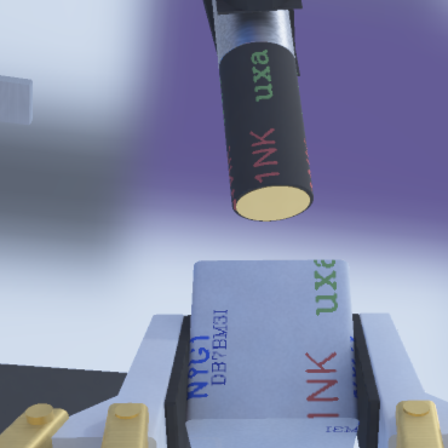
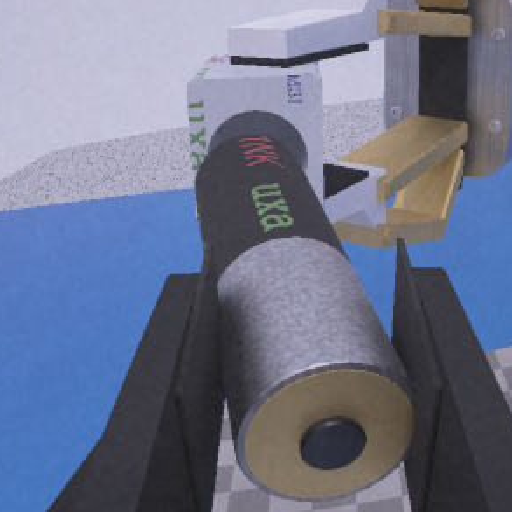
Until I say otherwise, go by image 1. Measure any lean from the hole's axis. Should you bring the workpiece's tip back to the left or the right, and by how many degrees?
The left, 6°

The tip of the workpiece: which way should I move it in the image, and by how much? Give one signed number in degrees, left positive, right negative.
6°

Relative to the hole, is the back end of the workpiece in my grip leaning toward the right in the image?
No

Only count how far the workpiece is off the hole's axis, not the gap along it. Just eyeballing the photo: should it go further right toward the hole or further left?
It should go further left.

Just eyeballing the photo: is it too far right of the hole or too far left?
It's too far right.

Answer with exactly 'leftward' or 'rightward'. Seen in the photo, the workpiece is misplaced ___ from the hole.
rightward

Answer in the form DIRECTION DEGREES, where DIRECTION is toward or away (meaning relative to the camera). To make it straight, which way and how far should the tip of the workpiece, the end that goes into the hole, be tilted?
toward 10
